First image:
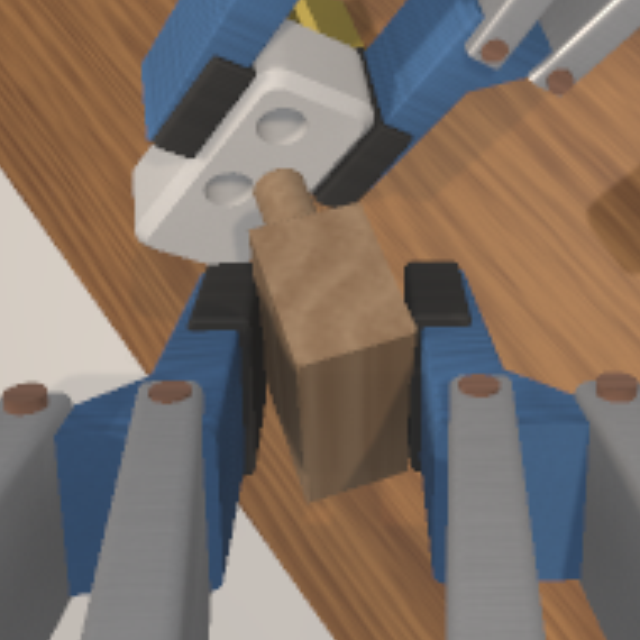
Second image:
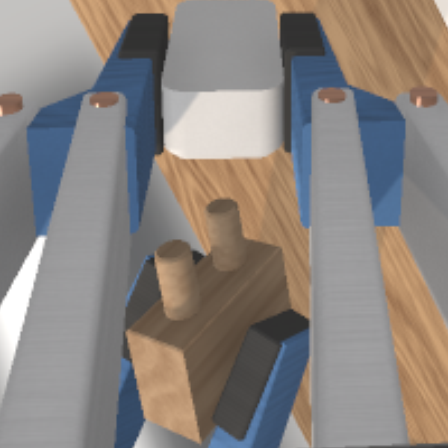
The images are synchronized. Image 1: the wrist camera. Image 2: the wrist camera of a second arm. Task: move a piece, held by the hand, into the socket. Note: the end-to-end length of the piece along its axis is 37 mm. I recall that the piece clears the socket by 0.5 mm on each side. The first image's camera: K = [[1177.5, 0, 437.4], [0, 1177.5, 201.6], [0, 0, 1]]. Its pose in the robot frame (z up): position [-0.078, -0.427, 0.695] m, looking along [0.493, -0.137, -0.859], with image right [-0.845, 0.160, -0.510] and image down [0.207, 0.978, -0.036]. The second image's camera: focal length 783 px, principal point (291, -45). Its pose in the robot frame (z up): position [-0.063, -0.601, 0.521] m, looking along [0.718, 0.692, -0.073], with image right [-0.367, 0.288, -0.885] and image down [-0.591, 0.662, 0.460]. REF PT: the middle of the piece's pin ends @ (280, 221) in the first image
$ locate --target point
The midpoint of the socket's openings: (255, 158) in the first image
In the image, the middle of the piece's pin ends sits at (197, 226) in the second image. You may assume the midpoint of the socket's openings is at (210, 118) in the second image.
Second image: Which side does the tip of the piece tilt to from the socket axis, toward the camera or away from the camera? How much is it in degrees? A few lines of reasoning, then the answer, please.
Tip at (197, 226)
30 mm back along its center line: (219, 345)
If it were straight, that would be at (200, 338)
The difference has a component of 9.9 px toward the camera
At about 3.47 px/mm, that's 9.9 / 3.47 = 2.9 mm
Its rear end leans asin(2.9 / 30) = 6° that way, so its tip points away from the camera
=> away, 6°

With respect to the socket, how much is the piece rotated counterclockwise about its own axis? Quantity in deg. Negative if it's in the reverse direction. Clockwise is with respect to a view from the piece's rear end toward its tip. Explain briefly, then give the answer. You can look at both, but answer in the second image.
Across its tip, its midline runs from (184, 223) to (210, 230)
Matched to the socket, that would run from (180, 229) to (214, 224)
So it's rolled about 35° counterclockwise
=> +35

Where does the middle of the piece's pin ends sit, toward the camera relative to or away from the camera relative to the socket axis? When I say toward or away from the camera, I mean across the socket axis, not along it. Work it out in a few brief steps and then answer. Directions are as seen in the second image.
The second image: tip at (197, 226), socket at (210, 118)
The first image: tip at (280, 221), socket at (255, 158)
Let g be the gap along the axis, d the offset away from the second image's camera, and s the offset to the right in the second image
s ≈ -3.3 mm
In the second image it looks 22.6 mm out along the axis: 0.87 g - 0.5 d - 0.01 s = 22.6
In the first image it looks 9.8 mm out along the axis: 0.72 g + 0.53 d + 0.44 s = 9.8
Solving: g = 21.4 mm, d = -7.9 mm
=> toward

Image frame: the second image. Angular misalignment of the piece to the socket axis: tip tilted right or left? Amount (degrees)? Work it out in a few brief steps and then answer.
Tip at (197, 226)
30 mm back along its center line: (219, 345)
If it were straight, that would be at (200, 338)
The difference has a component of 18.6 px right
At about 4.49 px/mm, that's 18.6 / 4.49 = 4.1 mm
Its rear end leans asin(4.1 / 30) = 8° that way, so its tip points left
=> left, 8°

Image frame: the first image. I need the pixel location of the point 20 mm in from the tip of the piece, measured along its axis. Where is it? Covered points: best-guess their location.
(319, 324)

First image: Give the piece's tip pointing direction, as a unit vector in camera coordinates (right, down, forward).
[-0.36, -0.72, 0.60]

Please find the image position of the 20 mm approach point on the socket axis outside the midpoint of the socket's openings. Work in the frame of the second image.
(211, 197)

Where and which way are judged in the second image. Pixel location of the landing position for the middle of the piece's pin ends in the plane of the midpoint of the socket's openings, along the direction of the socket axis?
(195, 138)

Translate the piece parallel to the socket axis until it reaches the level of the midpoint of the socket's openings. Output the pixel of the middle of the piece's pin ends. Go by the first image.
(266, 122)

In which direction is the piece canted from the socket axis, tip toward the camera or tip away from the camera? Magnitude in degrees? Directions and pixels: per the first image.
toward, 1°
